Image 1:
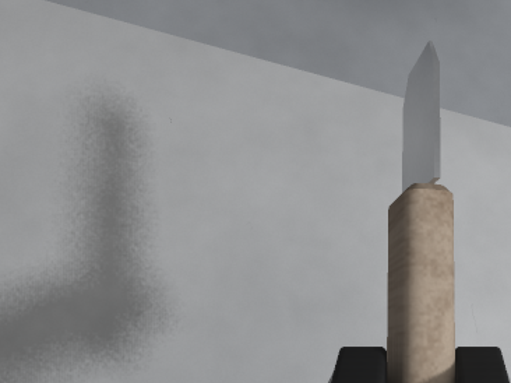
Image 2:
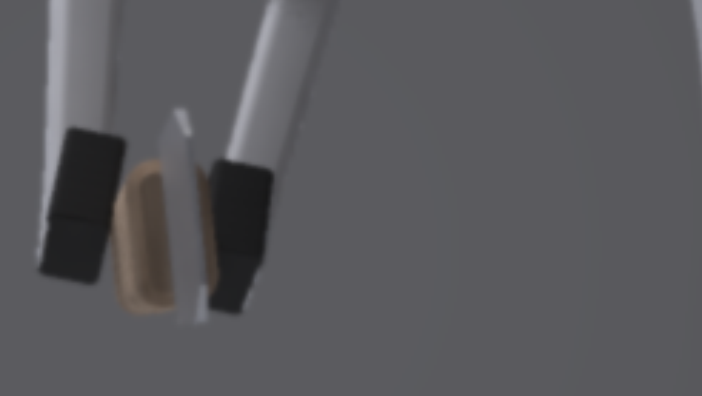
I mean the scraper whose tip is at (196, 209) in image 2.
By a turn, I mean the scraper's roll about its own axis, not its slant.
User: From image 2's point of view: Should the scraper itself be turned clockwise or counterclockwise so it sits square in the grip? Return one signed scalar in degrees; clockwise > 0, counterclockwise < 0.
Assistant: +17
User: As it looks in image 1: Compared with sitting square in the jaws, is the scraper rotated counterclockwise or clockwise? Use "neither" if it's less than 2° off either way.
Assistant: Clockwise
